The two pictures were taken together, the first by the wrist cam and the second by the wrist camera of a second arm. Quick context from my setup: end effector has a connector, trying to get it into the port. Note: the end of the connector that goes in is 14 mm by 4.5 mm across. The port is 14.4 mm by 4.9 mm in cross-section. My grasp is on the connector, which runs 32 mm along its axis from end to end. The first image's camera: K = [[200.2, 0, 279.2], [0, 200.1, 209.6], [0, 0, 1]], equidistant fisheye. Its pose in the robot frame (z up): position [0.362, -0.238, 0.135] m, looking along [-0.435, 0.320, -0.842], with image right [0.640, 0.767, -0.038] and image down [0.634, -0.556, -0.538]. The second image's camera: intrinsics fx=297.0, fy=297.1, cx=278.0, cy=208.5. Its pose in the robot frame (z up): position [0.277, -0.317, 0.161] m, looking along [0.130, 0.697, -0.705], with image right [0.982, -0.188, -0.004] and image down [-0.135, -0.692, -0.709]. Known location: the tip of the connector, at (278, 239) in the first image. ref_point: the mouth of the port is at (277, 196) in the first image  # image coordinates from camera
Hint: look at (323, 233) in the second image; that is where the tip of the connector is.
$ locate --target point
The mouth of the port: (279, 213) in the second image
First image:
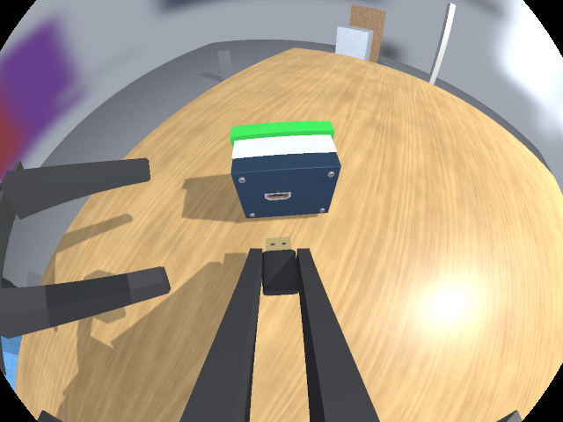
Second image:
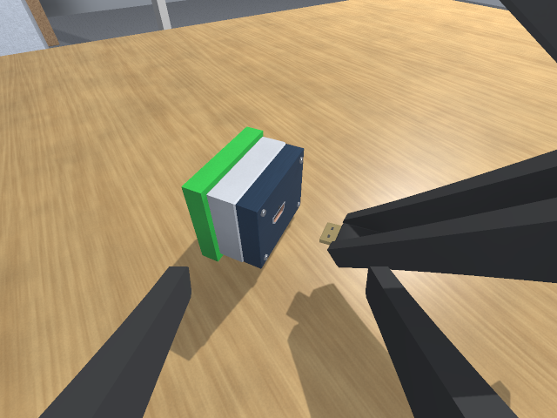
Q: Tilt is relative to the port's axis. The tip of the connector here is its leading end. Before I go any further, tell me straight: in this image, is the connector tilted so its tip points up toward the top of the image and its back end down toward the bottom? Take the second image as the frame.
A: No
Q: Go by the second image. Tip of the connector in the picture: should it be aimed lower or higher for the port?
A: higher
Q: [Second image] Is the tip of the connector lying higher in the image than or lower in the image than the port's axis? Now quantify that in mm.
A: lower, 2 mm
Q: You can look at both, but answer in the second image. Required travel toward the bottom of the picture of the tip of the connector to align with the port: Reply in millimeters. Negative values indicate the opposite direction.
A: -2
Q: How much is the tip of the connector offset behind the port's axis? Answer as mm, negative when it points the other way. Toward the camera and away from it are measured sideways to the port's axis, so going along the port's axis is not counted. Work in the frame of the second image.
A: 0
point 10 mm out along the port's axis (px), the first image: (278, 209)
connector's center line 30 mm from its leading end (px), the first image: (280, 289)
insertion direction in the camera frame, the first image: [-0.06, -0.84, 0.54]
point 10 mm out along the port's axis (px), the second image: (294, 218)
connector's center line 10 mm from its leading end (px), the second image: (340, 237)
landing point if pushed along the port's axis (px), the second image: (277, 217)
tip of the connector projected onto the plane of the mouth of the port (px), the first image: (275, 198)
